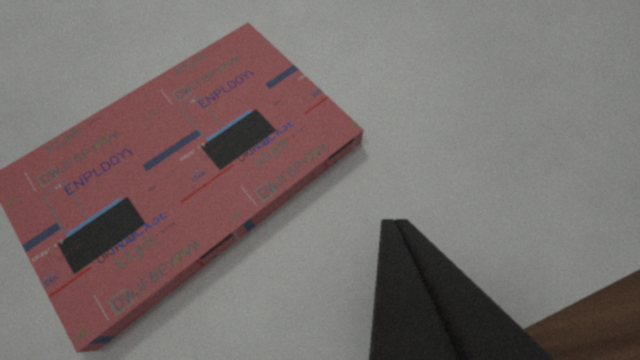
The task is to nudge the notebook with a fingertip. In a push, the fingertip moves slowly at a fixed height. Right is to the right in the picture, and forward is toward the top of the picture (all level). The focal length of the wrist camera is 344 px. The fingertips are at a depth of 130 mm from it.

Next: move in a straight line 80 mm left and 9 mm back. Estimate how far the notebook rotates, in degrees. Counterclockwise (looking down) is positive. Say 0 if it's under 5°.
-11

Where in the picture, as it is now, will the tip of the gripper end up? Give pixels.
(179, 249)

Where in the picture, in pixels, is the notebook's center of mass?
(185, 159)

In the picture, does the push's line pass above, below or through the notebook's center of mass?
Below it
